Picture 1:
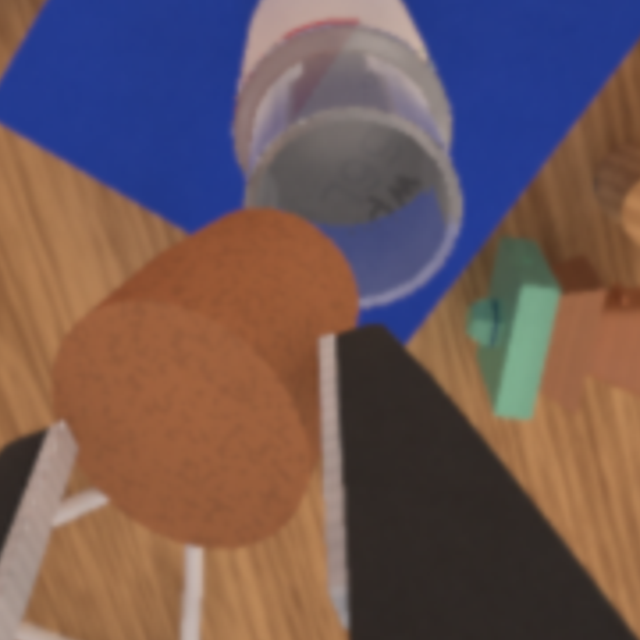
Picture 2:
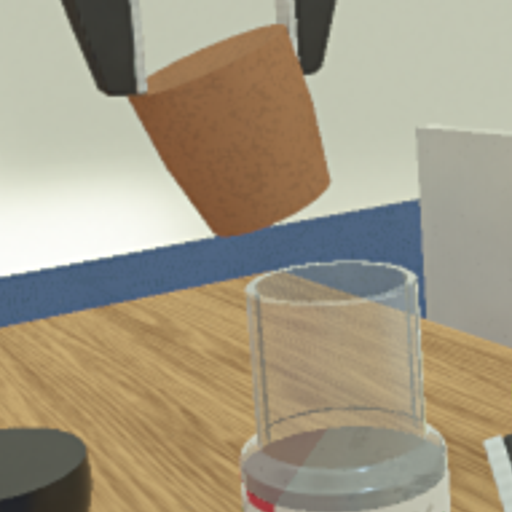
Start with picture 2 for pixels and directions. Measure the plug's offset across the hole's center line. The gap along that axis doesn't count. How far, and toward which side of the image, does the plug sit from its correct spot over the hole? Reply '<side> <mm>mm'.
left 10mm
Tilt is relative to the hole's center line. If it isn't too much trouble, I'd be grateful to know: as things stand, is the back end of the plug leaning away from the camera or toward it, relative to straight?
Toward
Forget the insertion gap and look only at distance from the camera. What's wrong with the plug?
Too close to the camera.
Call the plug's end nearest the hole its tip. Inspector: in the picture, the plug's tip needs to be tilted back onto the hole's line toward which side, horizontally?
Left
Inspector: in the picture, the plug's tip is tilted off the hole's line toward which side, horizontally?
Right
